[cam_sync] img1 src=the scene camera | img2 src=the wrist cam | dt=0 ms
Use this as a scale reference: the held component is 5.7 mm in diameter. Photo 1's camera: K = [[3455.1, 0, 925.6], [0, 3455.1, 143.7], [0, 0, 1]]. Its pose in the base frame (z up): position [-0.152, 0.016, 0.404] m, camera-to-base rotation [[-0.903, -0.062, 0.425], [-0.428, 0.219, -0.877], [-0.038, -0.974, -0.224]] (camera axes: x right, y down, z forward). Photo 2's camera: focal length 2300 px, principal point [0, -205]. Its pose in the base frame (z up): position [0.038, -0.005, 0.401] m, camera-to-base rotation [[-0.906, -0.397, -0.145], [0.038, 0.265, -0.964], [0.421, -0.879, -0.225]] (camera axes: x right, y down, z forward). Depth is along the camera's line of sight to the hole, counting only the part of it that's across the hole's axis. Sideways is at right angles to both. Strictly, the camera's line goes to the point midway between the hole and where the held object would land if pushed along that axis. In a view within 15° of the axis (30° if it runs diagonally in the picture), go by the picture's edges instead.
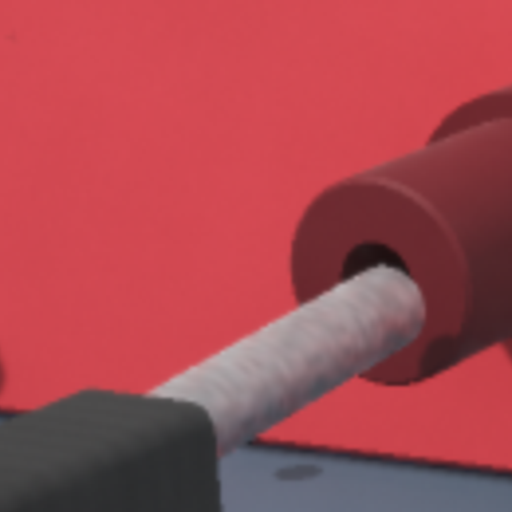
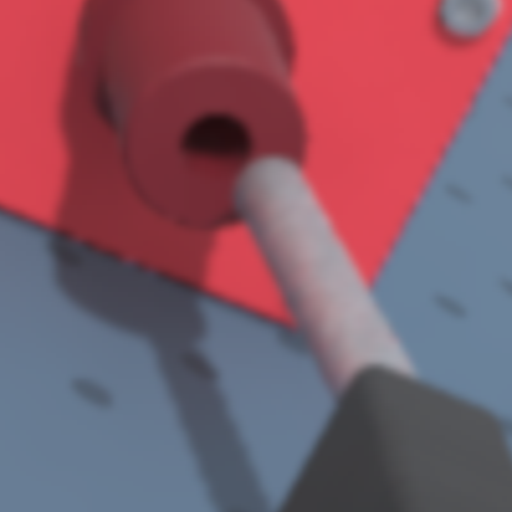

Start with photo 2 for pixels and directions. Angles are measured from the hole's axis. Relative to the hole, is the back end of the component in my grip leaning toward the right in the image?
Yes
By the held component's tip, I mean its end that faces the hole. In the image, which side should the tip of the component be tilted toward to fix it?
Right
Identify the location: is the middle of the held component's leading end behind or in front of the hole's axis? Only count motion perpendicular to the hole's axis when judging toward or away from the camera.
behind
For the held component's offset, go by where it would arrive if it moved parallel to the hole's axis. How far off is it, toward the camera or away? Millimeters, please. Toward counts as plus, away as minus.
-3 mm
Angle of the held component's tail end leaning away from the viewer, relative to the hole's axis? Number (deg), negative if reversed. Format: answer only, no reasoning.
5
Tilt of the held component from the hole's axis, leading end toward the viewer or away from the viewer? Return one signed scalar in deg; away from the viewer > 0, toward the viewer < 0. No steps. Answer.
-5
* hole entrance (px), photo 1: [377, 283]
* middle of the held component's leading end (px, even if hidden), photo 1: [390, 305]
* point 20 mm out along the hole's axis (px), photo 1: [200, 361]
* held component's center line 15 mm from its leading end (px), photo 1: [283, 368]
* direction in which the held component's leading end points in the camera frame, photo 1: [0.32, -0.23, 0.92]
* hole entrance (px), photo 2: [216, 146]
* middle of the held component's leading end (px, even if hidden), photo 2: [267, 188]
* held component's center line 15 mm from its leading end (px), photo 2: [319, 284]
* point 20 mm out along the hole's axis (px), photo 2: [251, 259]
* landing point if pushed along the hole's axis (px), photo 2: [259, 165]
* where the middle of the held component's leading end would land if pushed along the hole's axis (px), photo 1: [425, 289]
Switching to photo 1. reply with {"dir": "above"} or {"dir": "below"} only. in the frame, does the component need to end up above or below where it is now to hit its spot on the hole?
{"dir": "above"}
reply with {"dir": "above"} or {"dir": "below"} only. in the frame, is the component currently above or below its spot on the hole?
{"dir": "below"}
